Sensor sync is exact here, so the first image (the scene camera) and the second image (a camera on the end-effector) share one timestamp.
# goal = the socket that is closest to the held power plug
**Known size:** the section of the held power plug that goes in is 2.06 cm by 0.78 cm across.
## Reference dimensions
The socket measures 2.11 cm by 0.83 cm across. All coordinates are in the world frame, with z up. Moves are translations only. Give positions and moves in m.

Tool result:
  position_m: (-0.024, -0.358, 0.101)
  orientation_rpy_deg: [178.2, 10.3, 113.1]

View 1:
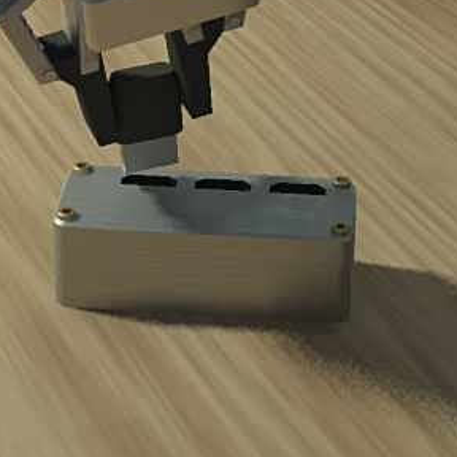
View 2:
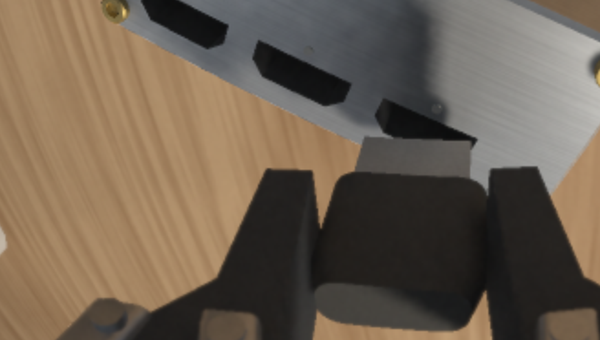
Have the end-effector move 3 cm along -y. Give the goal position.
(-0.024, -0.388, 0.101)
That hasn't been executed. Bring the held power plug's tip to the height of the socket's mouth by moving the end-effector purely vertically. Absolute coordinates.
(-0.024, -0.358, 0.094)
